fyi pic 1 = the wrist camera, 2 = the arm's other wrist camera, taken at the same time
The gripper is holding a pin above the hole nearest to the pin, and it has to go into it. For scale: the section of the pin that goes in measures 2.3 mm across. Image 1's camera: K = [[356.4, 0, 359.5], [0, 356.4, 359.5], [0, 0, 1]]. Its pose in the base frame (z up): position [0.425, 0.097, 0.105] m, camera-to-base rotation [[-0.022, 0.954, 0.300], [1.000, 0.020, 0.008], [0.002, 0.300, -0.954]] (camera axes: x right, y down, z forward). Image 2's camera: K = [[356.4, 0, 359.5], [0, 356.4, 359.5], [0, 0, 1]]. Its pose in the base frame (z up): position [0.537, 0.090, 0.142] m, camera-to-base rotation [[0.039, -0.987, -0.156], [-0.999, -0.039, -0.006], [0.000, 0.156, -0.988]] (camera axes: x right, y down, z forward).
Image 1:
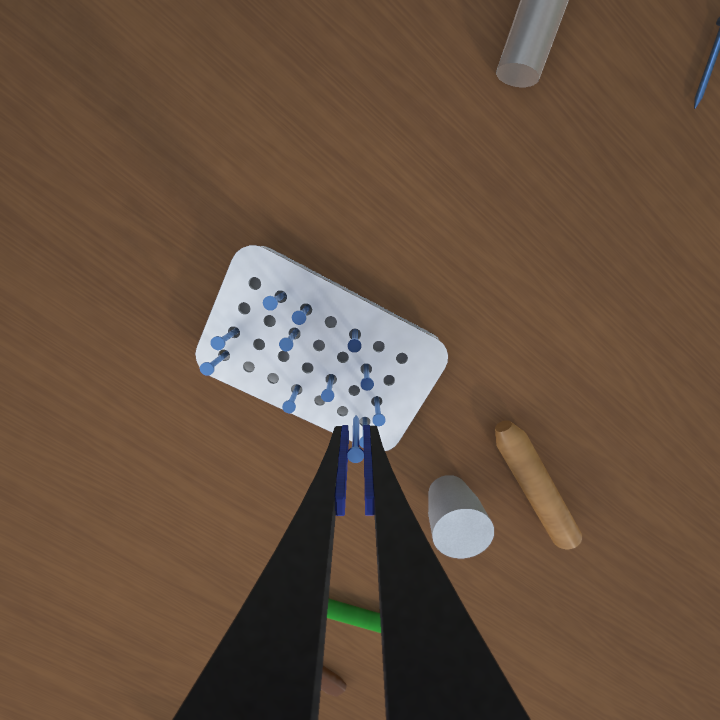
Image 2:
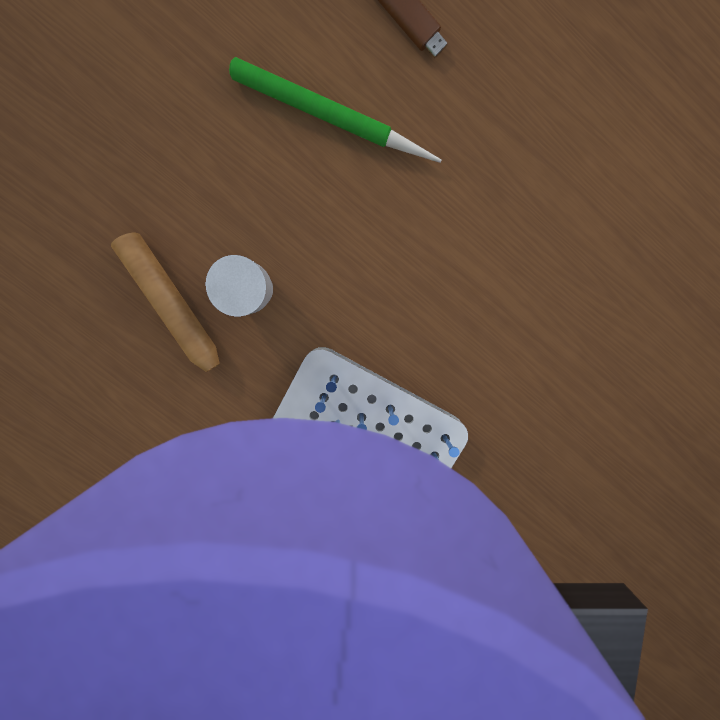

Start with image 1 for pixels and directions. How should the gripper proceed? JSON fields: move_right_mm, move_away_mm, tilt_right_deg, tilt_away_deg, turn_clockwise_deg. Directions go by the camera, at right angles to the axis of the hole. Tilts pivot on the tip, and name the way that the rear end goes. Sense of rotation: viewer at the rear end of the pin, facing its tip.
{"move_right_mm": -1.0, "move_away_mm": -0.7, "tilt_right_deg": 0, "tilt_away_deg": 0, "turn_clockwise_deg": 0}
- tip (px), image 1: (356, 415)
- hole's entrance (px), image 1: (354, 390)
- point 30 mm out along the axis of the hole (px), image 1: (353, 423)
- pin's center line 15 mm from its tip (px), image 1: (355, 435)
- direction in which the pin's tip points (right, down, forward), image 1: [-0.01, -0.30, 0.95]
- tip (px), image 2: (338, 419)
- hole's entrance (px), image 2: (342, 407)
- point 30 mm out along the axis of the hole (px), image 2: (339, 427)
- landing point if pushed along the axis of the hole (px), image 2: (340, 406)
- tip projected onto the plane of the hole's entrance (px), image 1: (356, 392)
